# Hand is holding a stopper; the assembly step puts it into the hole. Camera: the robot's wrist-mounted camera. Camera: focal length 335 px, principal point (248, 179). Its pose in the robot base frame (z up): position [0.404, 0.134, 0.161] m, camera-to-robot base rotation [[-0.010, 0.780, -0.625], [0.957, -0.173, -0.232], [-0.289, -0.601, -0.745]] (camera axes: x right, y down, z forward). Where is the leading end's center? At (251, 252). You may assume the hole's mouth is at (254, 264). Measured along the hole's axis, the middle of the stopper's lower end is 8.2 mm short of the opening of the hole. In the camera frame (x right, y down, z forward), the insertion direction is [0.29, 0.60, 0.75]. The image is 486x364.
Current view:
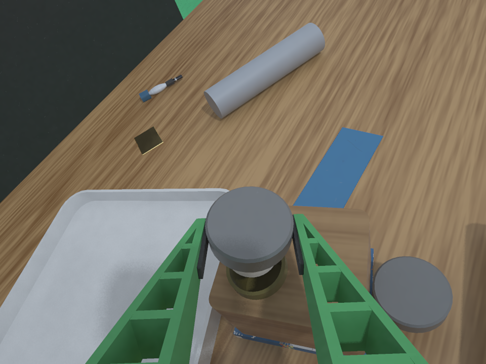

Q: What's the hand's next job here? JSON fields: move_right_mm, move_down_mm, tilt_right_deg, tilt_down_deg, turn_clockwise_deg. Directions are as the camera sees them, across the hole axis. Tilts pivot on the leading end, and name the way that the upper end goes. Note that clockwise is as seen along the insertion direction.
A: {"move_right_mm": -0.9, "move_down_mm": 2.2, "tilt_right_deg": -14, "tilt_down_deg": -1, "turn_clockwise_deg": 0}
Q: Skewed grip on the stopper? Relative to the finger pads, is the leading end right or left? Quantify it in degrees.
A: 0°
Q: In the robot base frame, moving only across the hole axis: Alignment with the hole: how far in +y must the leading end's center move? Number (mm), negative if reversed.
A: -1
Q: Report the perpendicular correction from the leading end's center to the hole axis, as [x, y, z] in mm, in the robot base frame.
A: [2.2, -0.9, 0.0]
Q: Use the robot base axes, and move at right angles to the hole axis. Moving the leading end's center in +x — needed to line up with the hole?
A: Yes
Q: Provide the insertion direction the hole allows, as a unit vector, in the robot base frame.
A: [0.00, 0.00, -1.00]
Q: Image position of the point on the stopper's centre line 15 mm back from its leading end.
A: (250, 236)
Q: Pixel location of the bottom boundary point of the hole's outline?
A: (255, 291)
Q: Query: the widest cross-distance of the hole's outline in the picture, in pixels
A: 55
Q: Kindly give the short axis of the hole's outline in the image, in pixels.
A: 48
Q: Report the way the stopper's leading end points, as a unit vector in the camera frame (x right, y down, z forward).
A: [0.05, 0.61, 0.79]
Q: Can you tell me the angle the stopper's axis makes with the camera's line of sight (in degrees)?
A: 26
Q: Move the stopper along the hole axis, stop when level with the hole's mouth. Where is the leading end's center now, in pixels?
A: (256, 260)
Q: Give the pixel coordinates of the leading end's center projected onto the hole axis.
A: (249, 257)
